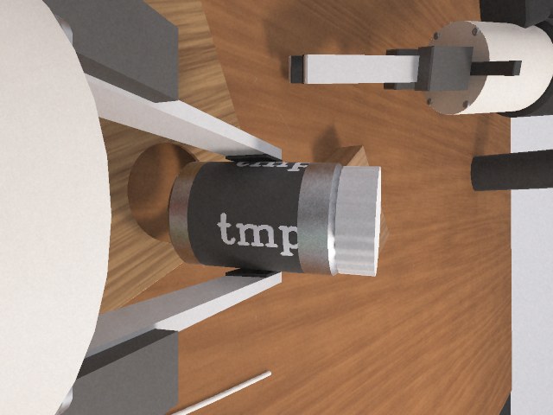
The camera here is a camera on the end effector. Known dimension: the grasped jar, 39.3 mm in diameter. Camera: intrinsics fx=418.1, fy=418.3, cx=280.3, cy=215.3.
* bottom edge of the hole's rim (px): (174, 242)
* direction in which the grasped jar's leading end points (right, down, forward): [-0.96, -0.04, 0.27]
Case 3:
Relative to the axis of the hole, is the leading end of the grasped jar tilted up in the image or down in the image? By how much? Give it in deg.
4° up
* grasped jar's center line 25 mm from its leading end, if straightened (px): (238, 212)
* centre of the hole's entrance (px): (172, 192)
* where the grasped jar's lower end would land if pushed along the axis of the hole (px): (167, 212)
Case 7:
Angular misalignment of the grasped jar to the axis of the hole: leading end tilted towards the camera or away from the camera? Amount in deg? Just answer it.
22° towards
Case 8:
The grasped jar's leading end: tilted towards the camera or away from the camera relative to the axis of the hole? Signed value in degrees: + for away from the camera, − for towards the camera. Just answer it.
-22
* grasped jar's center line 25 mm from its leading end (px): (252, 215)
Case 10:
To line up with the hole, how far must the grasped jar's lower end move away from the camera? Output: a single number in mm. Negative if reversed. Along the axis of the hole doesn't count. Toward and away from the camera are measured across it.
3
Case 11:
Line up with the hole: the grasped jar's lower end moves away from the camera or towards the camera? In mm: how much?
3 mm away
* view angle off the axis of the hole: 37°
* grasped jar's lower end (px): (191, 212)
